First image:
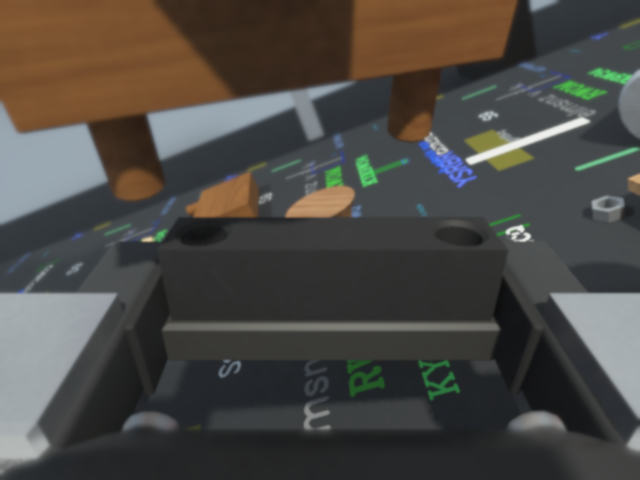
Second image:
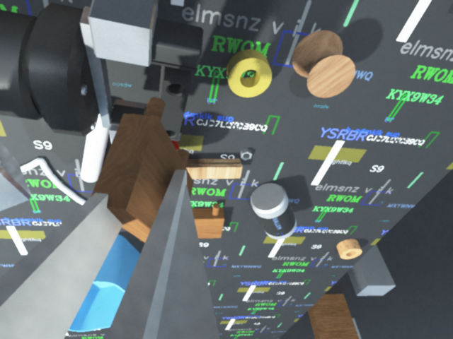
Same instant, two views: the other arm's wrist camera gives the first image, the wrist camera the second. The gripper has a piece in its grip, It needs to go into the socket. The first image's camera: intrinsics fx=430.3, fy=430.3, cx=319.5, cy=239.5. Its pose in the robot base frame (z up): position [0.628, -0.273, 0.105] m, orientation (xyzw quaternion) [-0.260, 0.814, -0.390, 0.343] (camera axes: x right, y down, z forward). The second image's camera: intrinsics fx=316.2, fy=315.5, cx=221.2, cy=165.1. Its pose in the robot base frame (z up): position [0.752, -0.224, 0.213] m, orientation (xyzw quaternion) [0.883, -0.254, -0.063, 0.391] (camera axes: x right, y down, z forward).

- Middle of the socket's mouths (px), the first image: (331, 232)
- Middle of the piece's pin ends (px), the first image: (286, 158)
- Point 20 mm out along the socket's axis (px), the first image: (333, 119)
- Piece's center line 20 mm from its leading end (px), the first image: (278, 25)
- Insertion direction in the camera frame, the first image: [0.00, 0.88, 0.48]
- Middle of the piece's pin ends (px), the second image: (172, 129)
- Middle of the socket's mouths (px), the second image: (172, 114)
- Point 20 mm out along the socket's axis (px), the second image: (170, 147)
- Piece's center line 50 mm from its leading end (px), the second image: (143, 222)
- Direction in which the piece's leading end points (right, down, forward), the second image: [0.19, -0.88, 0.43]
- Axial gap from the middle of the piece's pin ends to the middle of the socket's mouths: 14 mm
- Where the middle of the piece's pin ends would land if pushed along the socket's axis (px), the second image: (173, 107)
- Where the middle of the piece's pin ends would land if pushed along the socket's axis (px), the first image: (289, 232)
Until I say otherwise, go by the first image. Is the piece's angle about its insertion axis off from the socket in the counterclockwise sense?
Yes.
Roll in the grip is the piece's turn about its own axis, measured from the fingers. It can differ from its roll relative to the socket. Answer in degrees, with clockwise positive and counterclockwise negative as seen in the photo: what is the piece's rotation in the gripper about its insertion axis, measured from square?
-11°
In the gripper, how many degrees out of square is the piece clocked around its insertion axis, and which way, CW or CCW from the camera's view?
11° CCW
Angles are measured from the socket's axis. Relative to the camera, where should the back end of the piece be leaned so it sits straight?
Away from the camera
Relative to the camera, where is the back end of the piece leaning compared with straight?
Toward the camera
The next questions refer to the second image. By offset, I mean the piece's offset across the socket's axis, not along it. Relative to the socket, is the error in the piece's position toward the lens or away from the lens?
Toward the lens
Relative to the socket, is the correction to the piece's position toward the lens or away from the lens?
Away from the lens
